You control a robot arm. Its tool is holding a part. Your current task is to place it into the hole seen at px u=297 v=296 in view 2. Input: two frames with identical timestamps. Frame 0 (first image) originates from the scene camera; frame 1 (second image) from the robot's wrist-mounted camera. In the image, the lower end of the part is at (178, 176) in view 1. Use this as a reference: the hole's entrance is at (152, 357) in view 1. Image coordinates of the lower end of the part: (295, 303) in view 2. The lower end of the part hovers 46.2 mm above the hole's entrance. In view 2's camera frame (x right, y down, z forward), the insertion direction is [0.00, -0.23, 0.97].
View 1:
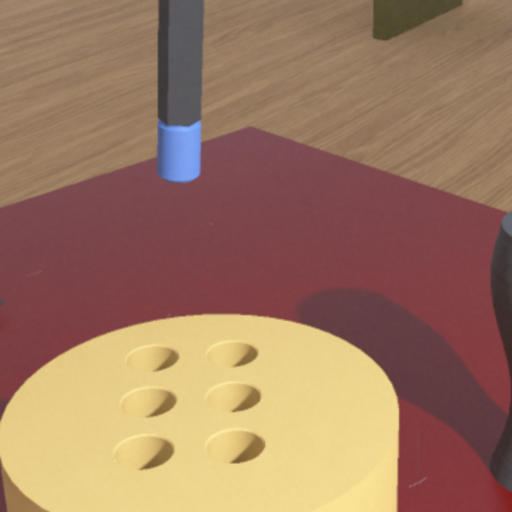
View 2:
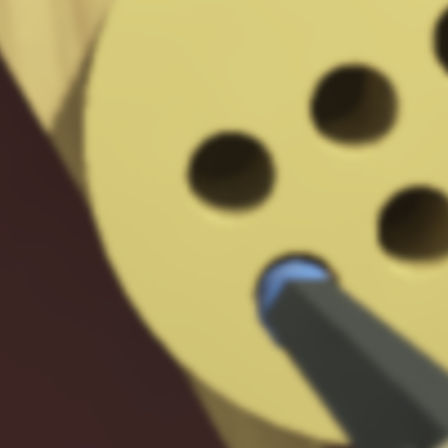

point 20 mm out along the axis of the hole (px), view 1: (146, 282)
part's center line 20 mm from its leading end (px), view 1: (179, 91)
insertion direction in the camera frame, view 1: [-0.01, 0.91, 0.40]
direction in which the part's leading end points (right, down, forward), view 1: [-0.09, 0.89, 0.45]
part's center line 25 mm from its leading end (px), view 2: (318, 327)
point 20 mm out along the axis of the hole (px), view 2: (309, 326)
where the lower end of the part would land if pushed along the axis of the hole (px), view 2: (270, 238)
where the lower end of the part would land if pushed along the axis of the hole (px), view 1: (189, 357)
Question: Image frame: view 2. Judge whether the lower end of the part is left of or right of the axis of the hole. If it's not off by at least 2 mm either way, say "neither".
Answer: left
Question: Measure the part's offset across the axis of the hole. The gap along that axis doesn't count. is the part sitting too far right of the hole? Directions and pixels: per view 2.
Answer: no
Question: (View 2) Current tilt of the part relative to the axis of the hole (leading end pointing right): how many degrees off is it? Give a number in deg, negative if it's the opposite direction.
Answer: -1.1
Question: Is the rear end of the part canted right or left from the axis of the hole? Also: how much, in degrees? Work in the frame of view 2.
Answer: 1.1° right
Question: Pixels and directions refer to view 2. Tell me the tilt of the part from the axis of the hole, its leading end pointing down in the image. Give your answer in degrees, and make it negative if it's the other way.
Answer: 5.4
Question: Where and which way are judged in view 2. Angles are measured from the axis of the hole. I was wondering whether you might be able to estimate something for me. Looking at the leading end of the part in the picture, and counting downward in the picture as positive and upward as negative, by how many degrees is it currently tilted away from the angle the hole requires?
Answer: +5.4°
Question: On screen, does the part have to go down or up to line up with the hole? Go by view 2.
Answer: Down
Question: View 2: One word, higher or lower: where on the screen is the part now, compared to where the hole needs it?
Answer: higher
